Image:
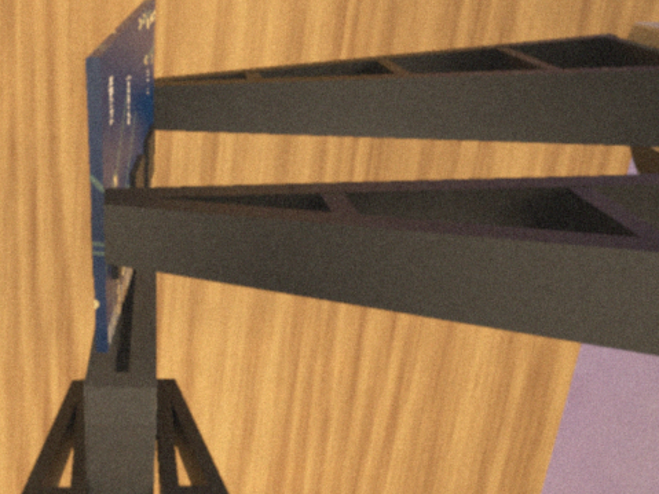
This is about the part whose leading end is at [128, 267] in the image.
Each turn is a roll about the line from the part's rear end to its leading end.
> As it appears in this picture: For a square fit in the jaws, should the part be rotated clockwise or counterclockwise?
counterclockwise
